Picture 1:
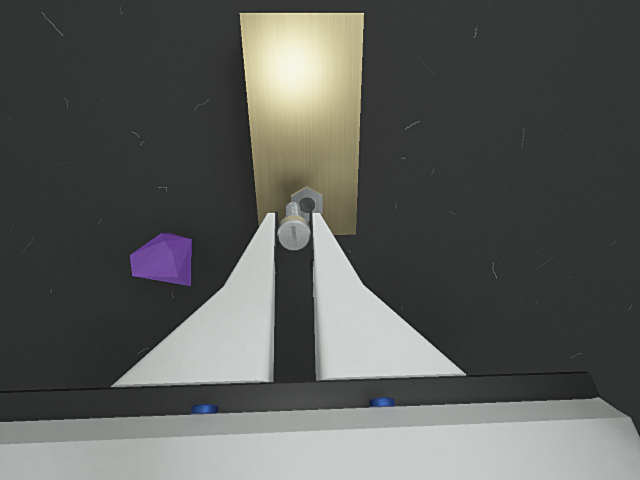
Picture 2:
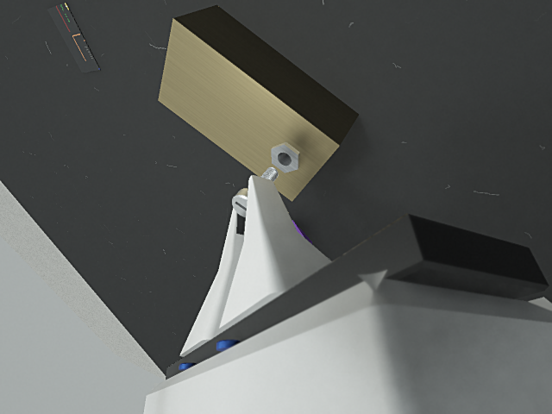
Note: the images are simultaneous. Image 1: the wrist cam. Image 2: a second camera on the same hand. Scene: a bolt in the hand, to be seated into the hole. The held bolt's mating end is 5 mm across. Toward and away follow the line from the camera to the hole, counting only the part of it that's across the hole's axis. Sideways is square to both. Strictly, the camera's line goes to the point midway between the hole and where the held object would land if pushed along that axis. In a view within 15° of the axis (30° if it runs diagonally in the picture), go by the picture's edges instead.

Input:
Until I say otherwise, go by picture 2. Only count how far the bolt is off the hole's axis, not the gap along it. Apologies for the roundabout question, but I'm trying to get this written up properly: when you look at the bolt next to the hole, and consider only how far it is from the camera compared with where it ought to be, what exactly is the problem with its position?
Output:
It's too far from the camera
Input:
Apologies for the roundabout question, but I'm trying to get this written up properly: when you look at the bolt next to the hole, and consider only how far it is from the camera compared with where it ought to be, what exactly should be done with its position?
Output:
Move it closer to the camera
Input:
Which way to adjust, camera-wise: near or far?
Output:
Near.
